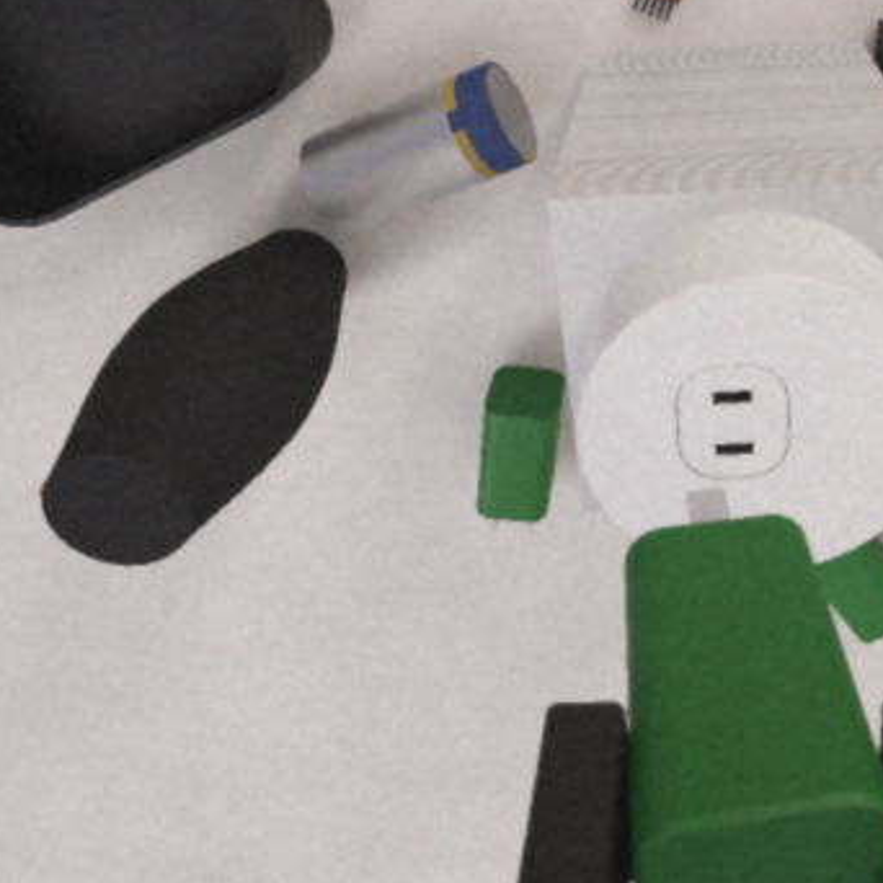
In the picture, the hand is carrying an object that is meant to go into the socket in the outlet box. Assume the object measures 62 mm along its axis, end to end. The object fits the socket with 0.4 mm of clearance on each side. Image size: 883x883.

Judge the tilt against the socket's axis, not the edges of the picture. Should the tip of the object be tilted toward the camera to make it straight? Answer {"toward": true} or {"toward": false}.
{"toward": true}
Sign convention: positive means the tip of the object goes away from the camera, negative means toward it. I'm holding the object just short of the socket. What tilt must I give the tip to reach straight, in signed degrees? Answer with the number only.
-10
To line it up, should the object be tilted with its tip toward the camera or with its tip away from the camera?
Tilt it 10° with its tip toward the camera.
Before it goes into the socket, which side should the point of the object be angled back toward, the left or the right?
It should be angled back toward the right.
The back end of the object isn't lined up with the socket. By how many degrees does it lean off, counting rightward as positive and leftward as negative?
+5°
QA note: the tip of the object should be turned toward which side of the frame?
Right
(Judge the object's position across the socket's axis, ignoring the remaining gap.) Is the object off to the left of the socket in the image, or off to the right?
It's off to the left.
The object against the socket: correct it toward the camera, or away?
away
